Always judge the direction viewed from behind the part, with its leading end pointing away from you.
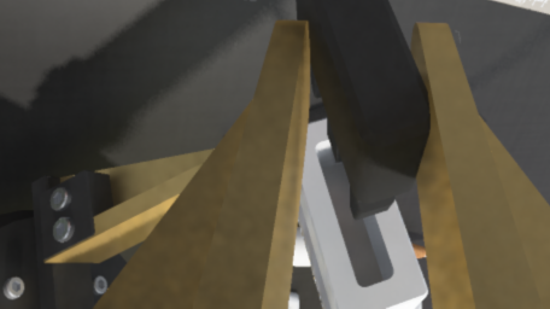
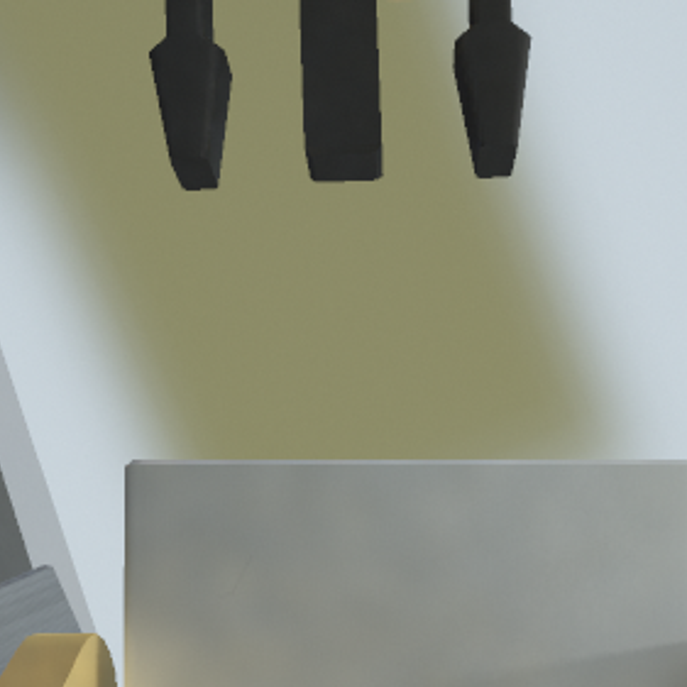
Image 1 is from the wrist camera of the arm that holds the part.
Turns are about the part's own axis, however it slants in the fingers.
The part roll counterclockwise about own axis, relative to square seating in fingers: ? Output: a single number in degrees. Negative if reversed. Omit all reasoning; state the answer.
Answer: 19
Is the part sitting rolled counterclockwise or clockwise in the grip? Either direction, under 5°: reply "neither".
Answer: counterclockwise
